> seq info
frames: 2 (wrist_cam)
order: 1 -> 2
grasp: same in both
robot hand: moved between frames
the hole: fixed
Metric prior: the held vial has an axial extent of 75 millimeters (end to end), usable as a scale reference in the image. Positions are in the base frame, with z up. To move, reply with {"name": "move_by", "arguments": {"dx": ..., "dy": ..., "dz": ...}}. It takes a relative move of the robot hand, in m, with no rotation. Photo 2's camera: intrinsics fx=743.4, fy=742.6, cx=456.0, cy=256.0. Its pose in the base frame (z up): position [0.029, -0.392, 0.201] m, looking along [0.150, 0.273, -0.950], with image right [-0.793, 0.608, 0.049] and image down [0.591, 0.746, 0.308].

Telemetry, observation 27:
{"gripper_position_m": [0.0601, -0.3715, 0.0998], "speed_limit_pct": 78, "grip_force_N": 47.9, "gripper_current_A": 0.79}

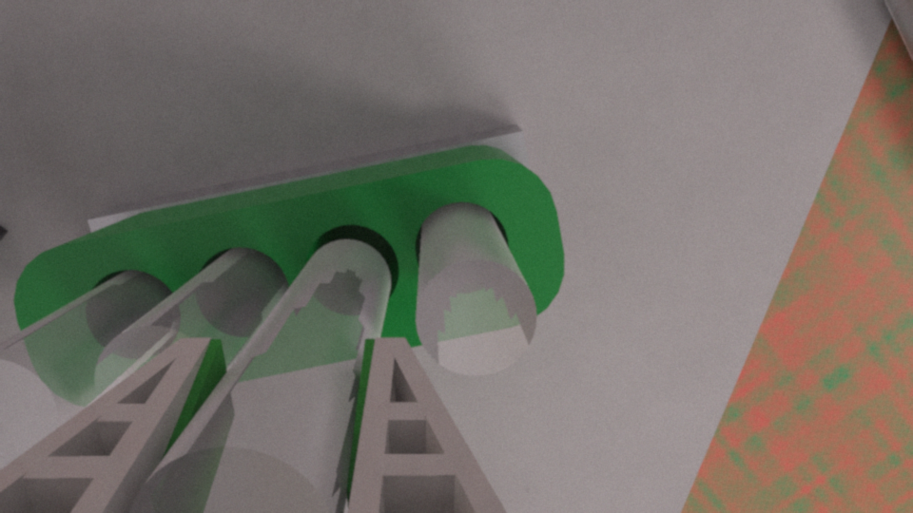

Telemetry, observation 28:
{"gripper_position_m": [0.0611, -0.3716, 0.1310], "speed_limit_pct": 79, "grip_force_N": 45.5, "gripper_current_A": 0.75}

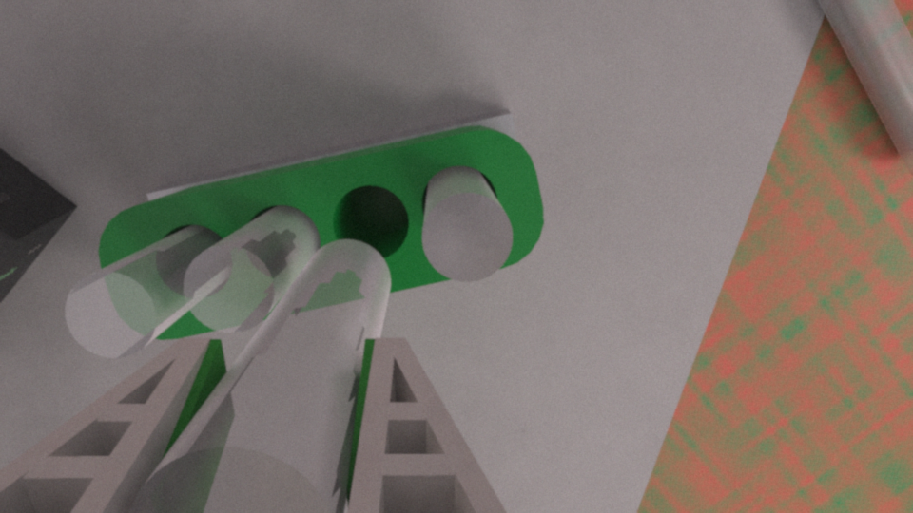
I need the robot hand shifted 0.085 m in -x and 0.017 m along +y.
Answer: {"name": "move_by", "arguments": {"dx": -0.0850, "dy": 0.0170, "dz": 0.0000}}
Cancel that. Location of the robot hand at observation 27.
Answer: [0.0601, -0.3715, 0.0998]
